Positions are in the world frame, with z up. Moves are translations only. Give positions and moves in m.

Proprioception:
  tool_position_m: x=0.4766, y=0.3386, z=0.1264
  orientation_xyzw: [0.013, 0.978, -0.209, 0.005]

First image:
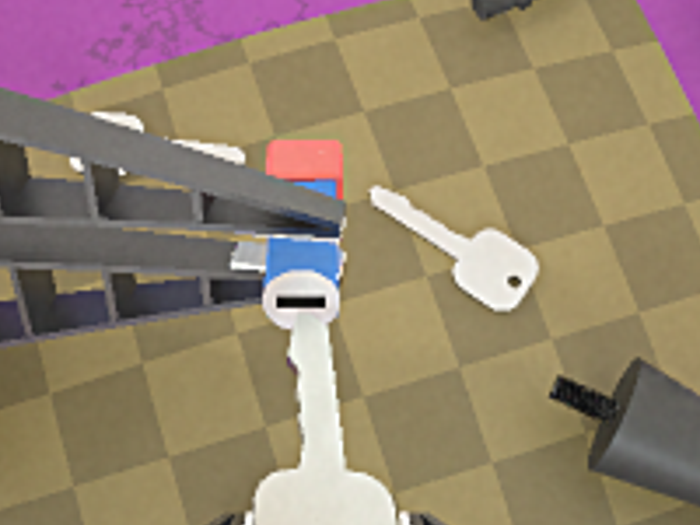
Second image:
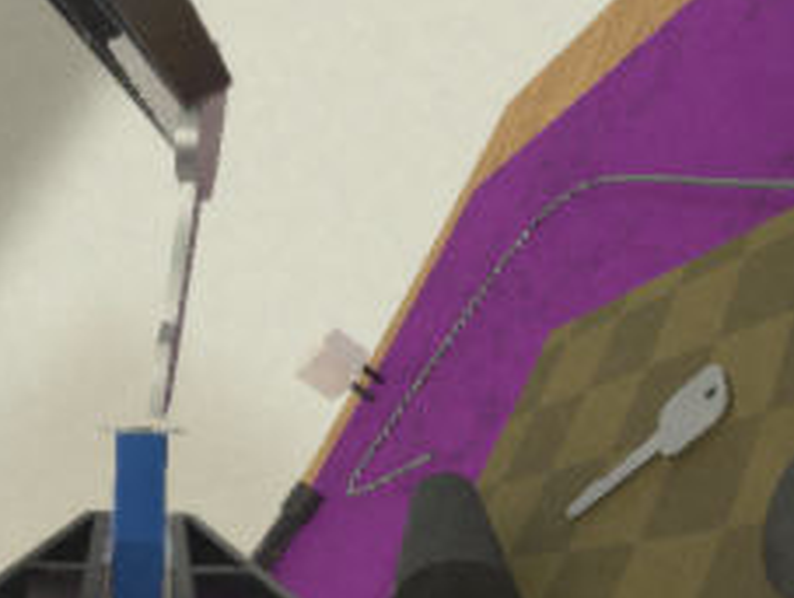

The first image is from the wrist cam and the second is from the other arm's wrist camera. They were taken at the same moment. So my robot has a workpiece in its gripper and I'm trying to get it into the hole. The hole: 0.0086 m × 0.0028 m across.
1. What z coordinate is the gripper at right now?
0.1264
